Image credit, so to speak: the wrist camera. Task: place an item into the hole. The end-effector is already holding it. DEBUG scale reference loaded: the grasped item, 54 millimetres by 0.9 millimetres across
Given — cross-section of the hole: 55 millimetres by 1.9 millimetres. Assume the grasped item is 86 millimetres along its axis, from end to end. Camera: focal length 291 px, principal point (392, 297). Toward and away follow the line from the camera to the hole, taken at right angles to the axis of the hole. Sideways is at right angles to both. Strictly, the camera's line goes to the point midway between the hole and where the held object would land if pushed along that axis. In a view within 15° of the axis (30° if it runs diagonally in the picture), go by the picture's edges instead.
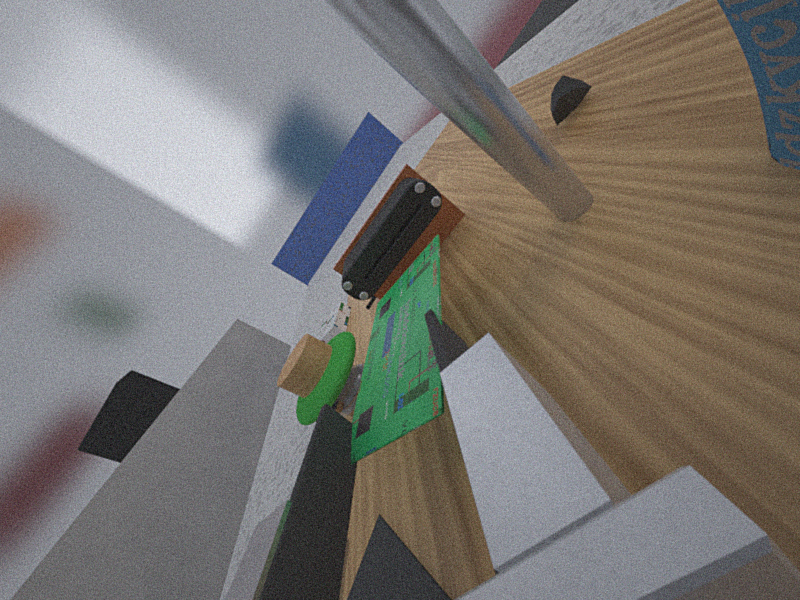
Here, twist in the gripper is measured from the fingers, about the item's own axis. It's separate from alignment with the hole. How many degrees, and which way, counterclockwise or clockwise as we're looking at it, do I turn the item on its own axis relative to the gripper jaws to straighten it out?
13 degrees clockwise
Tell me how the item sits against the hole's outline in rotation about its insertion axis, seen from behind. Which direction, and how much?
Counterclockwise, 5 degrees
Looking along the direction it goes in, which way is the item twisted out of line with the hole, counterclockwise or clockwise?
It's twisted 5° counterclockwise out of line.
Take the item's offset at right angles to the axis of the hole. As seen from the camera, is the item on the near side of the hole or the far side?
far
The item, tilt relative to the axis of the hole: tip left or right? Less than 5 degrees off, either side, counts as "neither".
right
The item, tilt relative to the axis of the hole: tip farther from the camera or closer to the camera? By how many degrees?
10 degrees closer
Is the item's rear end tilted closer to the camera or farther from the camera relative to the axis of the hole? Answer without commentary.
farther
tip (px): (405, 272)
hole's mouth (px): (392, 243)
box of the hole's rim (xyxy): [364, 204, 422, 279]
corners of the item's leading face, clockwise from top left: (435, 236), (437, 237), (380, 302), (378, 301)
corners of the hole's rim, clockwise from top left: (419, 204), (422, 206), (366, 279), (364, 277)
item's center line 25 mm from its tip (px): (401, 305)
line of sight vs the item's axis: 36 degrees
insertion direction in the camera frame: [-0.11, -0.42, 0.90]
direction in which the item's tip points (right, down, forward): [0.11, -0.65, 0.75]
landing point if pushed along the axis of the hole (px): (397, 256)
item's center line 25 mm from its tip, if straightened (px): (413, 292)
